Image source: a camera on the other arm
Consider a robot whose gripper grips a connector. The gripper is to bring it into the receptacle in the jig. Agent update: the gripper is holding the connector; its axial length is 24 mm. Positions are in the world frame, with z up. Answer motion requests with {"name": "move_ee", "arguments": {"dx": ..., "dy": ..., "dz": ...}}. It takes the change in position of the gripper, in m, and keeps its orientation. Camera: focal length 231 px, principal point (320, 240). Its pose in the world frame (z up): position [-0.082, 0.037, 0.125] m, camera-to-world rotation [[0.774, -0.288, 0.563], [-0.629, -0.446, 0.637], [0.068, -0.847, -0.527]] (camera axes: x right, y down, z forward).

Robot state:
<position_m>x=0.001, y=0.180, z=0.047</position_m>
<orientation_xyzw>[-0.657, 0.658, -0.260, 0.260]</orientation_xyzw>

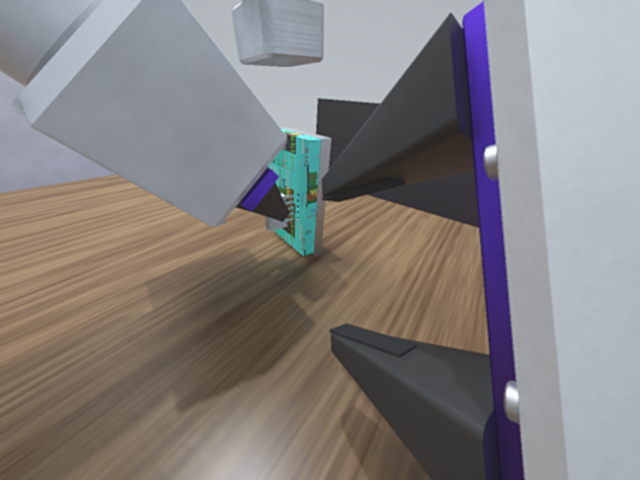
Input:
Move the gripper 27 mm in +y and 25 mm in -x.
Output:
{"name": "move_ee", "arguments": {"dx": -0.025, "dy": 0.027, "dz": 0.000}}
